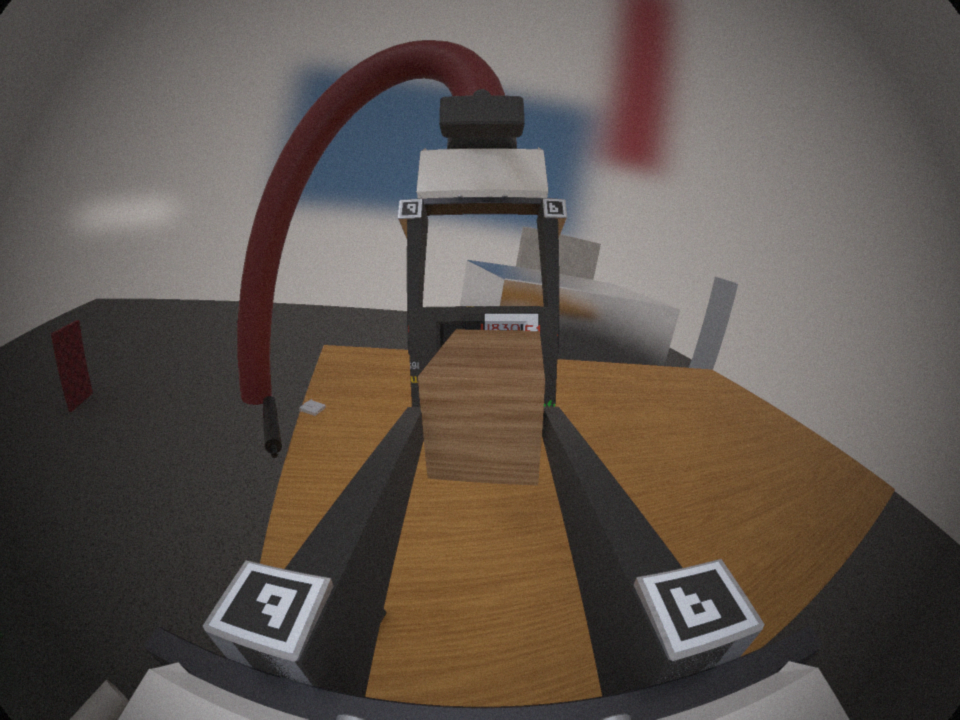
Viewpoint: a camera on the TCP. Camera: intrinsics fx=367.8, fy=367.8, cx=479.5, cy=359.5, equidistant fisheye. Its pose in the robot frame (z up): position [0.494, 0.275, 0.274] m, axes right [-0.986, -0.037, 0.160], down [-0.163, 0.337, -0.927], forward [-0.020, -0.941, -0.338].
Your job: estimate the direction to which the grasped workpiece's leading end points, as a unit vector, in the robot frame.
[-0.09, -1.00, -0.01]
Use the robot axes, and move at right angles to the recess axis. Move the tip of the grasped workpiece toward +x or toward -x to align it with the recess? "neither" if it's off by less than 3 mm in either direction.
+x
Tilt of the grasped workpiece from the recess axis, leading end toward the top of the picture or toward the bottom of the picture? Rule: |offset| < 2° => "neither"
Up
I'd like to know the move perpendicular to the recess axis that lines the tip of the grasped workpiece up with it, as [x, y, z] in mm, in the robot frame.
[8.9, 0.1, -0.5]
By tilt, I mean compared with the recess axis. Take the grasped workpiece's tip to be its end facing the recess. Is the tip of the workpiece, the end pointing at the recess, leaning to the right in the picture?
Yes
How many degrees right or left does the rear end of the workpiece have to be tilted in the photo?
7° right.
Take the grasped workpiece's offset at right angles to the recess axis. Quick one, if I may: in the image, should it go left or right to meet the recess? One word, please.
left
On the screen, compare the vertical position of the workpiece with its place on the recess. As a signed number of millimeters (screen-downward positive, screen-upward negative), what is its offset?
+1.0 mm
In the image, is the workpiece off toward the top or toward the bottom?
Bottom
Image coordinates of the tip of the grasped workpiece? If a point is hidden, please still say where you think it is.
[497, 369]
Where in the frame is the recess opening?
[481, 366]
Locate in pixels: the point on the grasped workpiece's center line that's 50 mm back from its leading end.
[488, 407]
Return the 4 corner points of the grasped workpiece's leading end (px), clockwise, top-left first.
[455, 329], [539, 331], [536, 408], [458, 405]
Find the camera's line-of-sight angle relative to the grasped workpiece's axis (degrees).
20°
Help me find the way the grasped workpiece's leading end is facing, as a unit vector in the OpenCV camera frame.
[0.13, -0.31, 0.94]
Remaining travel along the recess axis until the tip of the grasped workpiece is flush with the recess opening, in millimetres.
Can't tell exactly when looking along the axis: probably 0 to 14 mm. A side view would settle it.
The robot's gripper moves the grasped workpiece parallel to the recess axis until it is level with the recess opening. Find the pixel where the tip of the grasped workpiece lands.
[496, 367]
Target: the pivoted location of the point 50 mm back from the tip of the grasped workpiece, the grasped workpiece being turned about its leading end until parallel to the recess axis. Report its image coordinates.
[501, 391]
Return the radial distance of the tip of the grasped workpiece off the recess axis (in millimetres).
8.9 mm
